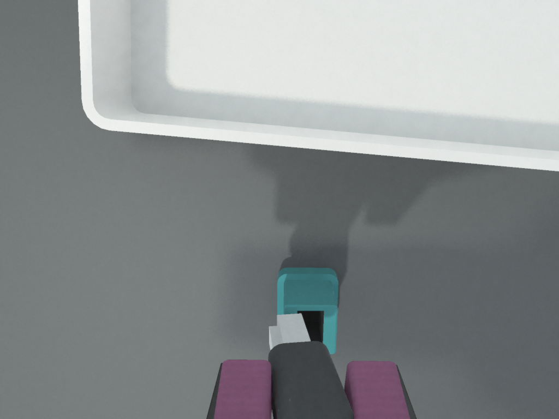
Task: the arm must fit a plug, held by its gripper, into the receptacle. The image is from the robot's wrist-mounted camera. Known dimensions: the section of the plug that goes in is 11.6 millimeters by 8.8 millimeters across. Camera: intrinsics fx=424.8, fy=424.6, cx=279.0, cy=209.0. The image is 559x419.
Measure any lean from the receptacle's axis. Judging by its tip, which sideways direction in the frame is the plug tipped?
Left
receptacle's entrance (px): x=310, y=330
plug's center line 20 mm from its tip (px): x=301, y=380
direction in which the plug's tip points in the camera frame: [-0.12, -0.27, 0.95]
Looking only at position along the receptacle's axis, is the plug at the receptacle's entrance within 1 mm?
yes
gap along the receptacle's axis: 0.6 mm
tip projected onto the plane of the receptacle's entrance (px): x=288, y=331
